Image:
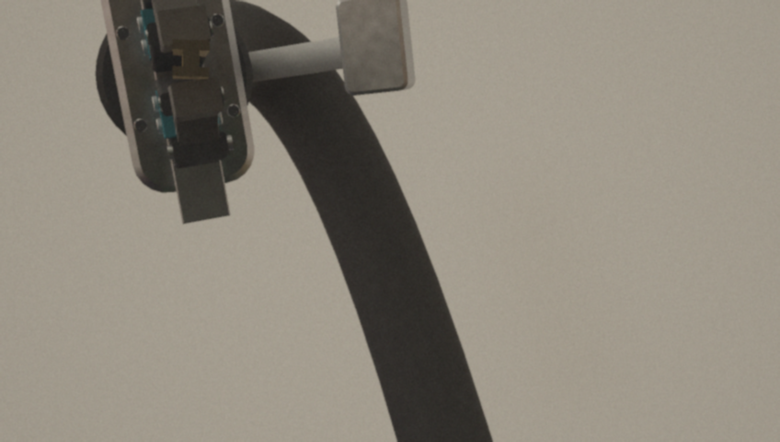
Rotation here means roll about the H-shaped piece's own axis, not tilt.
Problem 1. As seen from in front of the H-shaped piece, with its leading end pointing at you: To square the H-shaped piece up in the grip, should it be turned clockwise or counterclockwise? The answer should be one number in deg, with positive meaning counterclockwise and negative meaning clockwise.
11
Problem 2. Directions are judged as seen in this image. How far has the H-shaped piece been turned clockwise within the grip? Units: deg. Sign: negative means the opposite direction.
11
